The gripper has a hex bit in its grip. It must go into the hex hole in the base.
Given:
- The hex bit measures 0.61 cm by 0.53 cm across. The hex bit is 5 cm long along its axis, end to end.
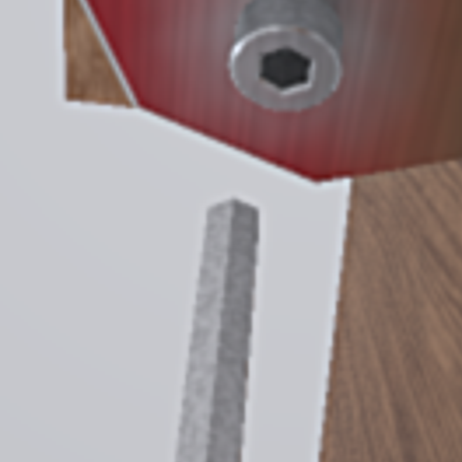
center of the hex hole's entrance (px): (285, 71)
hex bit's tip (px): (234, 215)
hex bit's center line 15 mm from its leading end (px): (221, 340)
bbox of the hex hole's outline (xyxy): [259, 50, 311, 92]
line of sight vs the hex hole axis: 41 deg
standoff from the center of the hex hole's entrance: 21.8 mm
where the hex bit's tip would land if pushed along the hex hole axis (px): (254, 76)

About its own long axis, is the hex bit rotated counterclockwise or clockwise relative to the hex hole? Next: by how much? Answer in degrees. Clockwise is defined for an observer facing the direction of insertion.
4 deg counterclockwise

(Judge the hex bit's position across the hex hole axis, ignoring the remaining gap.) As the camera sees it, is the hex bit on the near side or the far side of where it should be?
the far side

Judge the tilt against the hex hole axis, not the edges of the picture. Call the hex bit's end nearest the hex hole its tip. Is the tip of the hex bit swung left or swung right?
It's swung left.
